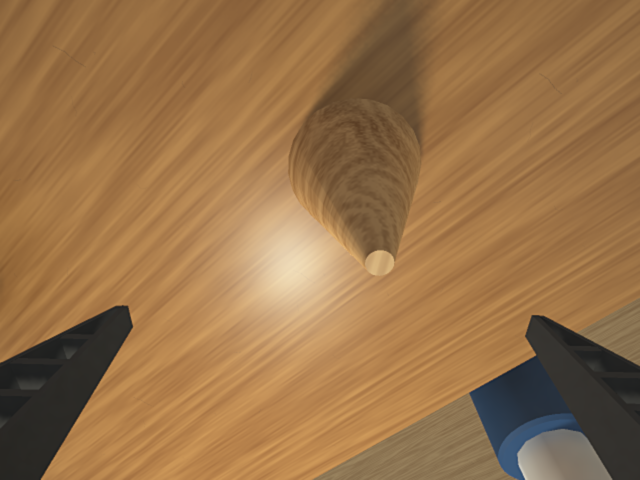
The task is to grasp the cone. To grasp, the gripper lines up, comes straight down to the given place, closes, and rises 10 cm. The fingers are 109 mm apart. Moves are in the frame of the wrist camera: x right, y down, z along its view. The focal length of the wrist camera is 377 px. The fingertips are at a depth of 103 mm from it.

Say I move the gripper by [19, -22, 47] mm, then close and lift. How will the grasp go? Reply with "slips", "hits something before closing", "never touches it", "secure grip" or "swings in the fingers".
secure grip

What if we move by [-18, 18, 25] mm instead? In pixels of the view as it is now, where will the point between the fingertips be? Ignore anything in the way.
[273, 357]

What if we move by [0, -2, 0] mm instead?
[329, 313]
